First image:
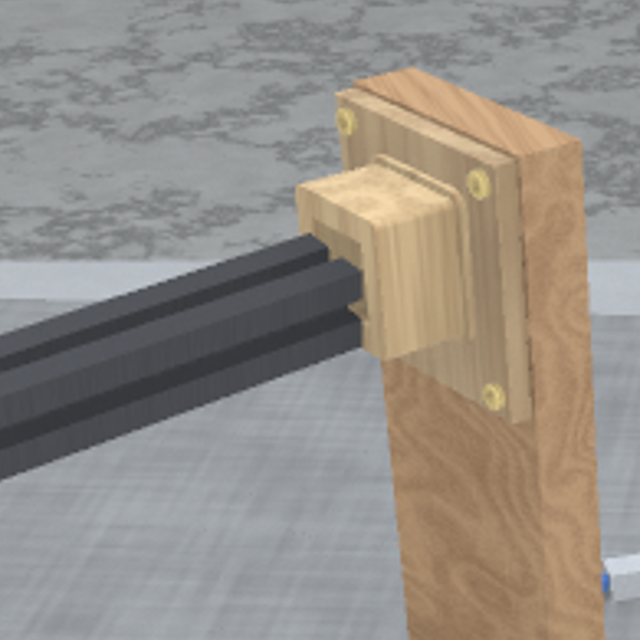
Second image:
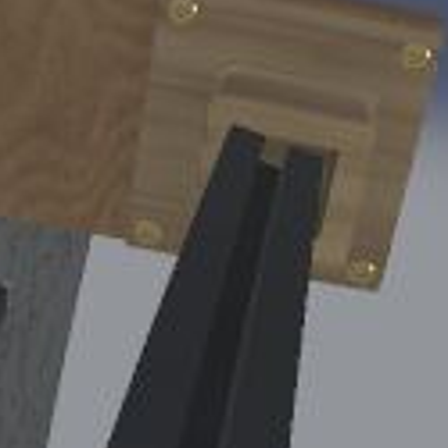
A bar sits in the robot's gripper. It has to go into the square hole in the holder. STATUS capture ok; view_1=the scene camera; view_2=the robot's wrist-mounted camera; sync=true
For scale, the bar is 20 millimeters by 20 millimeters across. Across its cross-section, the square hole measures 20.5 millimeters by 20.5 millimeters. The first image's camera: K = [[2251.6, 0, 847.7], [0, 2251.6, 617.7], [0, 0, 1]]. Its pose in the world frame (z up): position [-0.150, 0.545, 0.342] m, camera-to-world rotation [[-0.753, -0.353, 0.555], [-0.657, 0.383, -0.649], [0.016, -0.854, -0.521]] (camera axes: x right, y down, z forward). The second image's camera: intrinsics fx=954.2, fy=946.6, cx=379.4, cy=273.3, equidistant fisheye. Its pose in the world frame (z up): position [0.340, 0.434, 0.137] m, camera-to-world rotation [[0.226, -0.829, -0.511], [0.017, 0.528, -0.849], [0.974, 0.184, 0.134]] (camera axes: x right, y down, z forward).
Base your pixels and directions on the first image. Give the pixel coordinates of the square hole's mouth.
(340, 272)
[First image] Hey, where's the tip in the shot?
(336, 289)
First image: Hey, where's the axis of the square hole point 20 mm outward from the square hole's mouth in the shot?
(263, 295)
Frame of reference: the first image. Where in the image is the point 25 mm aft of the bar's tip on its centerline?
(242, 322)
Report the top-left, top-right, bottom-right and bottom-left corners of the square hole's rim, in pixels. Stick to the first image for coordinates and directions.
(312, 217), (360, 243), (369, 327), (321, 300)
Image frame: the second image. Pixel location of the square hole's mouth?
(280, 186)
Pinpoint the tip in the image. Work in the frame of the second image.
(261, 182)
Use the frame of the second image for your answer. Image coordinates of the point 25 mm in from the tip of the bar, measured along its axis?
(247, 234)
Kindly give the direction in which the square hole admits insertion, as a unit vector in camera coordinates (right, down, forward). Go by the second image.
[-0.04, -0.44, 0.90]
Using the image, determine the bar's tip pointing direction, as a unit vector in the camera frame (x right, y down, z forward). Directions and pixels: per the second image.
[-0.01, -0.47, 0.88]
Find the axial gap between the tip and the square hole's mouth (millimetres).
1
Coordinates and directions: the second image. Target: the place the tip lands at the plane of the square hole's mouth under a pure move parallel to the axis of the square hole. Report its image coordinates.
(261, 180)
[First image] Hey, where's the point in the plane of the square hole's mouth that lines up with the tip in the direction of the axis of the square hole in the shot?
(341, 288)
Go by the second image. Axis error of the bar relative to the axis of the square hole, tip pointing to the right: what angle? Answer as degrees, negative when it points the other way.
+1
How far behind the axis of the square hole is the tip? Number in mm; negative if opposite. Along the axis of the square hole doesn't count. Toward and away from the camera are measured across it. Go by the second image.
-1
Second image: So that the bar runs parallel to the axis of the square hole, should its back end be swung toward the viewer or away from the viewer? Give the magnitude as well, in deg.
3° toward
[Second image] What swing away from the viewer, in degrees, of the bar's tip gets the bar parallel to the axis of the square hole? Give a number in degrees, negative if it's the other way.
+3
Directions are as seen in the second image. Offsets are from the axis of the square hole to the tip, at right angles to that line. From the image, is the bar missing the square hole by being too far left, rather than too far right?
Yes
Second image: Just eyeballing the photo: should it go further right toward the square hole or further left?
It should go further right.
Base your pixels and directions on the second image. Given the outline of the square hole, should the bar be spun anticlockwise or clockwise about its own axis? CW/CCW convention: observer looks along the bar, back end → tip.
anticlockwise
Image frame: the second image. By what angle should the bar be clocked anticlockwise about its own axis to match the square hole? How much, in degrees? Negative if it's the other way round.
+10
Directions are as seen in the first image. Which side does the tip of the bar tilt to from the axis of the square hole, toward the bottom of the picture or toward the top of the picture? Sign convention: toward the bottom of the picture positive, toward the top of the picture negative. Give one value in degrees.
-2
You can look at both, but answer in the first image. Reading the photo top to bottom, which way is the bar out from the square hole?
Toward the bottom
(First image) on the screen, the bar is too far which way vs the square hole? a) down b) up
a
